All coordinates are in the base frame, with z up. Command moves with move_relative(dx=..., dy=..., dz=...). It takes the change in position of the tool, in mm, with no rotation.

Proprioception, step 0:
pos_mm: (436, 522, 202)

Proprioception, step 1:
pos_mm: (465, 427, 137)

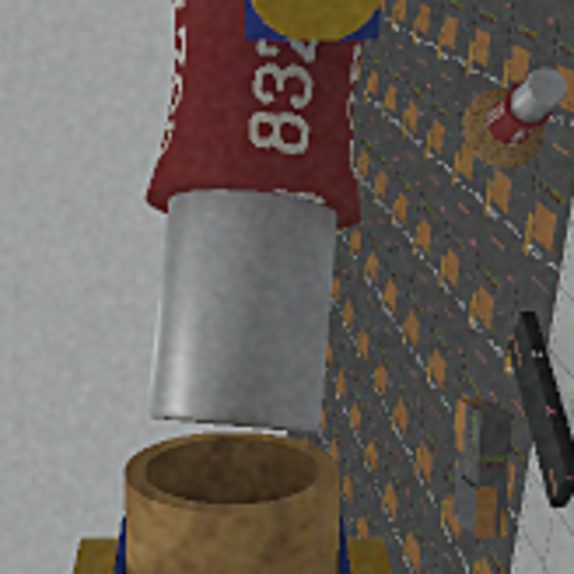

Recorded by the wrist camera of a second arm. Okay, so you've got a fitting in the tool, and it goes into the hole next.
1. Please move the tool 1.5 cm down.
move_relative(dx=0, dy=0, dz=-15)
